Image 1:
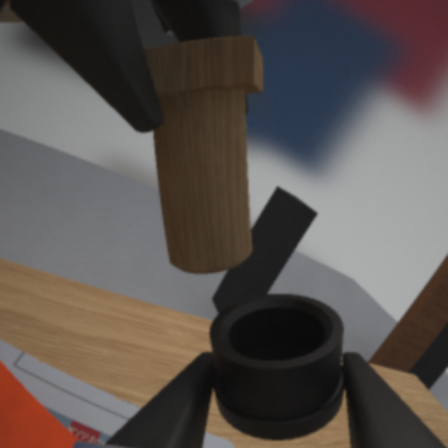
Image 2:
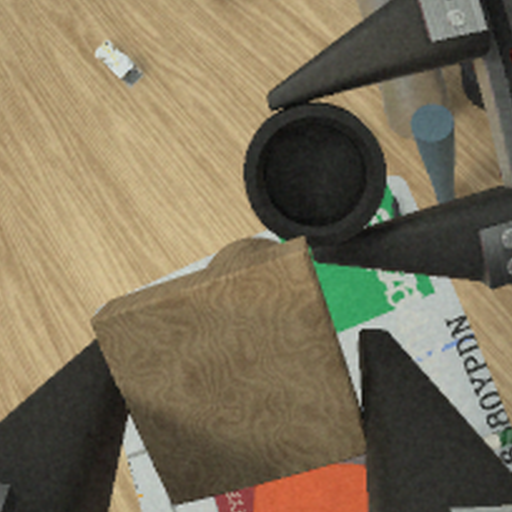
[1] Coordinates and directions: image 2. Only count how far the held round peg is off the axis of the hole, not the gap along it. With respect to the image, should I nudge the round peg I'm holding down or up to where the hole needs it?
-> up
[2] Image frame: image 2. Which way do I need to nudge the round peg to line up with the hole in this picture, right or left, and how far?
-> Right, 14.3 mm
